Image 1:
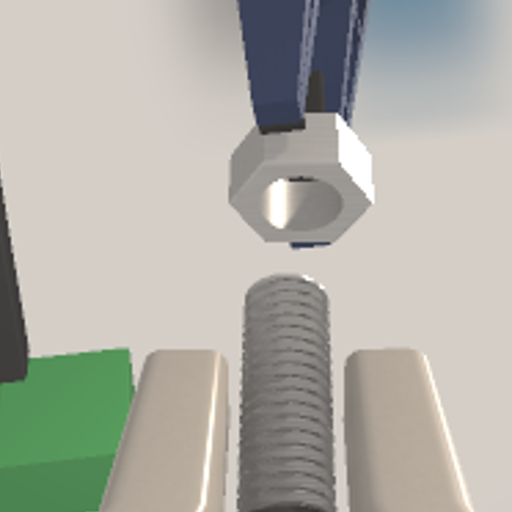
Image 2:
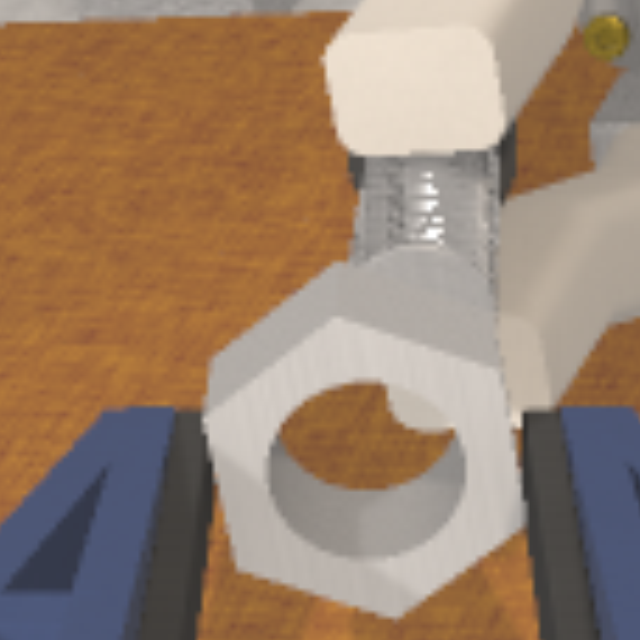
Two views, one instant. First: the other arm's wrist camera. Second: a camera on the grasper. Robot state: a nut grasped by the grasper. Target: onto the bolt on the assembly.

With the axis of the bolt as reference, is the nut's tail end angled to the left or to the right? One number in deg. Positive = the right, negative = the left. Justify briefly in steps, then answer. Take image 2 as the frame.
Leading end at (366, 407)
10 mm back along its center line: (366, 484)
If it were straight, that would be at (356, 486)
The difference has a component of 9.7 px to the right
At about 18.87 px/mm, that's 9.7 / 18.87 = 0.5 mm
Its tail end leans asin(0.5 / 10) = 3° that way, so its leading end points to the left
=> 3
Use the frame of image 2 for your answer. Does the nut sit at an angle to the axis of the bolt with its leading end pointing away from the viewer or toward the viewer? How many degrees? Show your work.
If it were straight, the nut would be seen about 25° from end-on
It's seen about 24° from end-on
Its tail end leans 25 - 24 = 1° toward the viewer, so its leading end points away from the viewer
=> 1° away
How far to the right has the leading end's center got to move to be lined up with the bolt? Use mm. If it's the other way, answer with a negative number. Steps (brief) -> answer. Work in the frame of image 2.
Leading end at (366, 407), bolt at (419, 315)
Gap along the axis ≈ 16.9 mm
Pushed straight on, it lands at (380, 293)
Its miss has a component of 41.3 px to the left
Scale that way ≈ 15.84 px/mm
Offset = 41.3 / 15.84 = 2.6 mm
=> 2.6
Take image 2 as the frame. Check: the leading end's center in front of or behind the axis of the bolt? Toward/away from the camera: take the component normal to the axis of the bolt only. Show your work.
Image 2: leading end at (366, 407), bolt at (419, 315)
Image 1: leading end at (300, 204), bolt at (286, 298)
Let g be the gap along the axis, d the offset away from image 2's camera, and s the offset to the right in image 2
s ≈ -2.6 mm
In image 2 it looks 5.5 mm out along the axis: 0.39 g + 0.92 d + 0.02 s = 5.5
In image 1 it looks 11.8 mm out along the axis: 0.78 g - 0.16 d + 0.61 s = 11.8
Solving: g = 16.9 mm, d = -1.1 mm
=> In front
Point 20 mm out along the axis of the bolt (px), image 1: (286, 175)
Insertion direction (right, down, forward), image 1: [0.01, 0.66, -0.75]
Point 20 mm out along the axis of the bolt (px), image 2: (408, 454)
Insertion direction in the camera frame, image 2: [0.07, -0.41, 0.91]
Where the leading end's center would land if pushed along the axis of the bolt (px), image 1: (302, 310)
